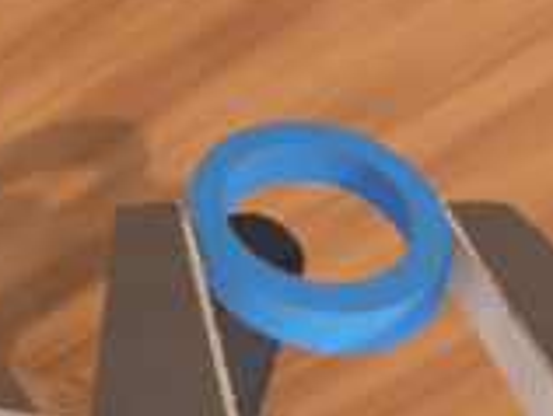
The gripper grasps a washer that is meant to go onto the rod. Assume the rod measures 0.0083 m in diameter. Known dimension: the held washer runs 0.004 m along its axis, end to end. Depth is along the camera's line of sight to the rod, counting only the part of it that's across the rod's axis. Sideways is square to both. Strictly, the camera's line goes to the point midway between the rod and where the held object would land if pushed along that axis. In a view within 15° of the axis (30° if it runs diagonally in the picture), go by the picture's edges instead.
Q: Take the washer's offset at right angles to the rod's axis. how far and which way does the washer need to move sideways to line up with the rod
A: 4.4 mm left

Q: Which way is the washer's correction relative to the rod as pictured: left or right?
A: Left

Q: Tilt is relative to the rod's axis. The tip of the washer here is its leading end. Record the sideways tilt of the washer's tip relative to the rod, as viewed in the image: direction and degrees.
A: Right, 12°
